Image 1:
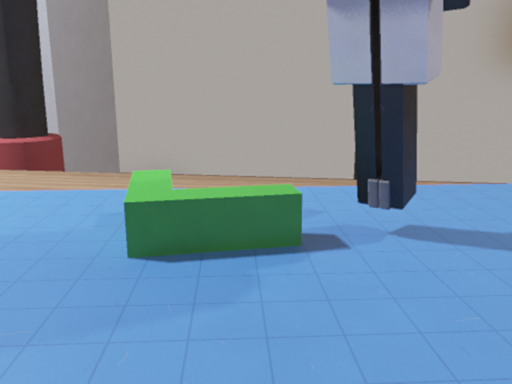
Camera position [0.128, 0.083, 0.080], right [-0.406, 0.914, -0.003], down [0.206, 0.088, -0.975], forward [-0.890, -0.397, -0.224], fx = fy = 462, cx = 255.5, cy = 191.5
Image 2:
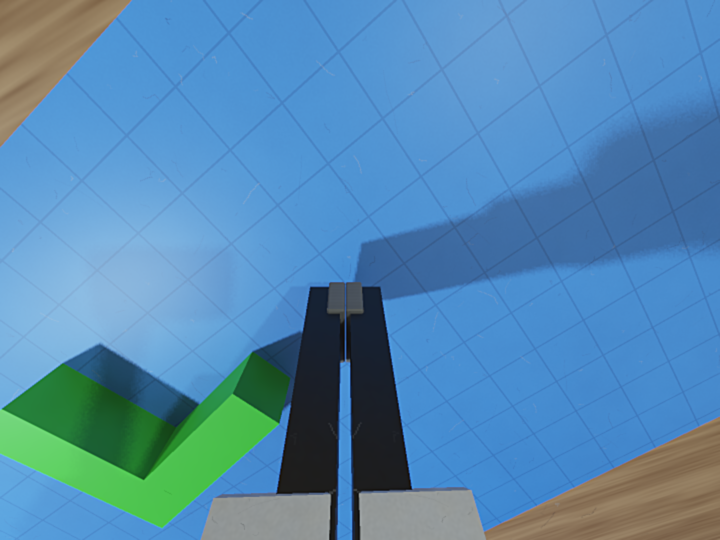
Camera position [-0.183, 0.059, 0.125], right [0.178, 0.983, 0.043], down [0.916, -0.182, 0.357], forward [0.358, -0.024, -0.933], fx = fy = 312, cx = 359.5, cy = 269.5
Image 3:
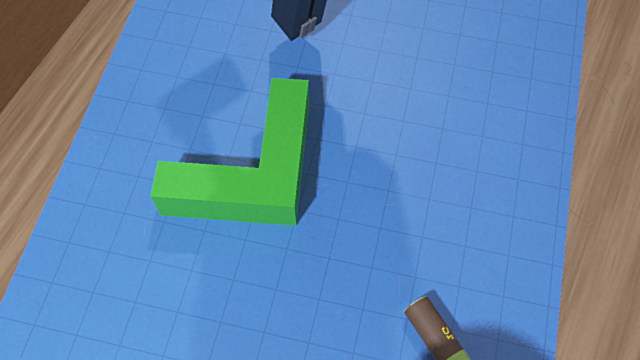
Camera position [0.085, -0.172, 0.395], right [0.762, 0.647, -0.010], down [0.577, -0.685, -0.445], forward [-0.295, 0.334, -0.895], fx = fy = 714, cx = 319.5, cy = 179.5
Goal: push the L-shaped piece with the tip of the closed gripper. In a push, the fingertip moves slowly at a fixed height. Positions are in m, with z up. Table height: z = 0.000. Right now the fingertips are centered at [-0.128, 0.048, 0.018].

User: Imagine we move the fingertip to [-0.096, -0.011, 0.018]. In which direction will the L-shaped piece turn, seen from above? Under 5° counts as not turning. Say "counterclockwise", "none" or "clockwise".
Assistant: none

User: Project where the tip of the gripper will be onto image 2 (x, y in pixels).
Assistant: [223, 398]

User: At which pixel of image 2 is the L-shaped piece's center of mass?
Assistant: [159, 437]

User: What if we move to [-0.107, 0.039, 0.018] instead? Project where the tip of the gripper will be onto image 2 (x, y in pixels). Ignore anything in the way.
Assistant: [334, 356]

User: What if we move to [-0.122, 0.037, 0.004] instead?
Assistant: [323, 309]

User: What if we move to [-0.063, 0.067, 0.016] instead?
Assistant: [413, 419]

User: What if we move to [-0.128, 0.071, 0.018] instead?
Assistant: [403, 297]

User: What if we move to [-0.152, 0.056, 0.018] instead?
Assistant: [355, 245]
